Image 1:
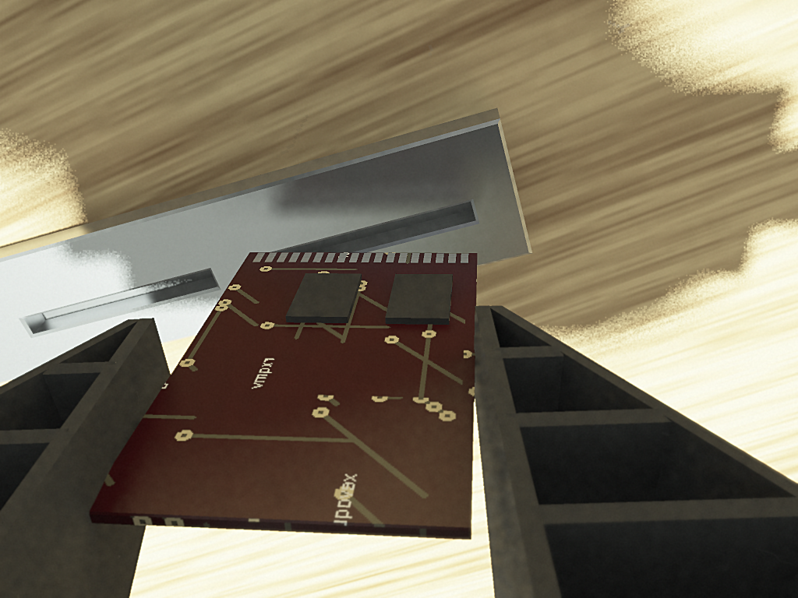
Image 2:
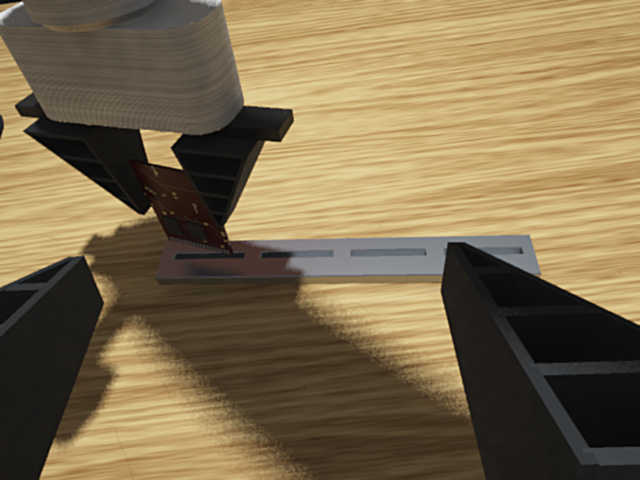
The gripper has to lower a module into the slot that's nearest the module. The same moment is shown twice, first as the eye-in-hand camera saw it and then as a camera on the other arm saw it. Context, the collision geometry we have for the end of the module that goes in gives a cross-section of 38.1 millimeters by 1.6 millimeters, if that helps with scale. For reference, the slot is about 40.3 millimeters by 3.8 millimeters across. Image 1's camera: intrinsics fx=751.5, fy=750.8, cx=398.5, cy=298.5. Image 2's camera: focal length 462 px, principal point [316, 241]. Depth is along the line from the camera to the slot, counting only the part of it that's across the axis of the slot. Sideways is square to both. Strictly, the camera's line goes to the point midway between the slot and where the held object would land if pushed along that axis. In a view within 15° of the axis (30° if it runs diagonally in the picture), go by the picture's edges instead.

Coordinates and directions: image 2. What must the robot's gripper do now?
Swing the module's back end 3° farther from the camera, pivoting on its tip. Twist it 14° counterclockwise, as seen from its back end. Shift the module 1.9 mm right and 1.0 mm farther from the camera. Then push it straight in.
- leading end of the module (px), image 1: [362, 256]
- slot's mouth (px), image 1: [364, 240]
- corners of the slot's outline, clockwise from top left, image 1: [258, 258], [470, 202], [476, 221], [265, 275]
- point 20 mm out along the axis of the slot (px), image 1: [354, 293]
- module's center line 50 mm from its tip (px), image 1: [296, 453]
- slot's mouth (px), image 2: [209, 255]
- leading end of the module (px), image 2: [201, 246]
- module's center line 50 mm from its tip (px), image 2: [173, 184]
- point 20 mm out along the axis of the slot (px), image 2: [198, 233]
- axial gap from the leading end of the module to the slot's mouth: 10.9 mm
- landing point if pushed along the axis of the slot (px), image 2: [206, 258]
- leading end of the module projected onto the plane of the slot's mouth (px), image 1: [367, 229]
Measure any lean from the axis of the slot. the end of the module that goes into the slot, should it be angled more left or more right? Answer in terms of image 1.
left
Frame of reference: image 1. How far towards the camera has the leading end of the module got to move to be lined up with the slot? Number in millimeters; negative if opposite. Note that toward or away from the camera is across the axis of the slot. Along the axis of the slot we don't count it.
-2.2
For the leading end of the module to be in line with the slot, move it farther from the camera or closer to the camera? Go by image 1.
farther
